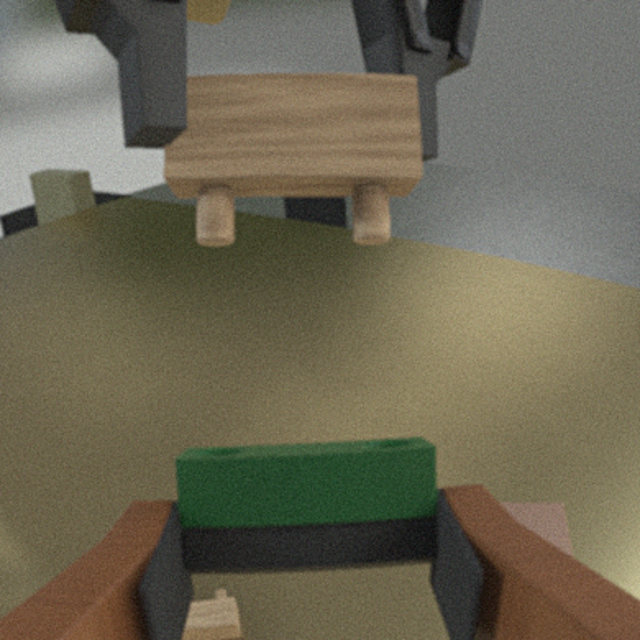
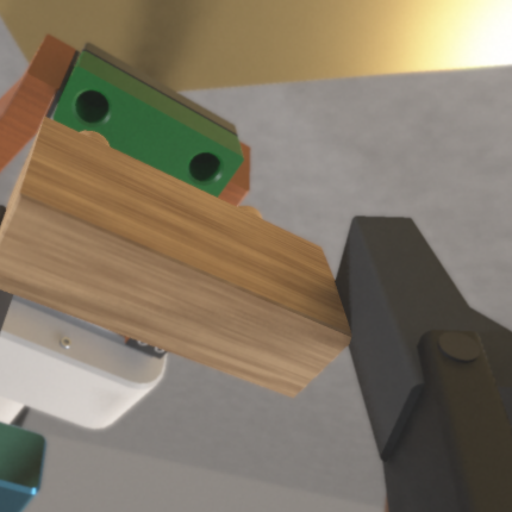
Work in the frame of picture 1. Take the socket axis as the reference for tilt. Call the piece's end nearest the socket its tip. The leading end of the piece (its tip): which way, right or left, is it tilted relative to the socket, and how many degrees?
Left, 2.2°

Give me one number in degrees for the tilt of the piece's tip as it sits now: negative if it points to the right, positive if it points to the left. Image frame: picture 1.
+2.2°

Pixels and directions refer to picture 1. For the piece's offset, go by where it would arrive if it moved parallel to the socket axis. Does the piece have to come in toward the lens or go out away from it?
in

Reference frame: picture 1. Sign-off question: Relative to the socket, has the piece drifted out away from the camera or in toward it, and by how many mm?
Out away from the camera, 10.3 mm

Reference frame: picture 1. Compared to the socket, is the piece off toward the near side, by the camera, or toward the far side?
Toward the far side, 10.3 mm.
